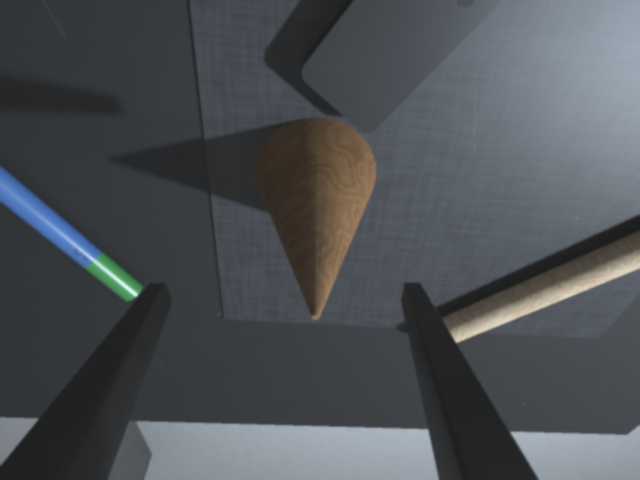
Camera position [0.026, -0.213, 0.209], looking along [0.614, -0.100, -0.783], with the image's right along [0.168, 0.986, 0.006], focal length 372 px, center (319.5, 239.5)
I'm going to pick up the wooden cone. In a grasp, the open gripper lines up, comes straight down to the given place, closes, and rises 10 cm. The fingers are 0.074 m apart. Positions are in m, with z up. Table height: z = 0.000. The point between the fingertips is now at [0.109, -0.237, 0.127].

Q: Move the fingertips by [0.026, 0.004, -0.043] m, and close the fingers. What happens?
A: It's held firmly, and lifts cleanly.

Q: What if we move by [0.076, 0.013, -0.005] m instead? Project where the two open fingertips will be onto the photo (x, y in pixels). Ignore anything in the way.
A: [271, 396] and [435, 395]

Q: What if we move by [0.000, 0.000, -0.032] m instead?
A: [195, 230] and [387, 230]
